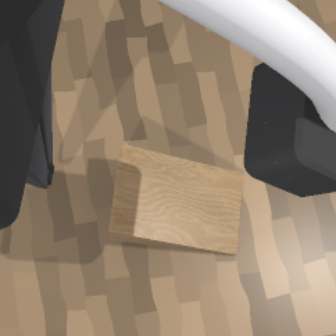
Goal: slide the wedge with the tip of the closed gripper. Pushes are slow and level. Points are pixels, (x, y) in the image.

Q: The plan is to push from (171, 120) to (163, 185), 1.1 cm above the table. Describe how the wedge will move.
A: It slides along with almost no turn.
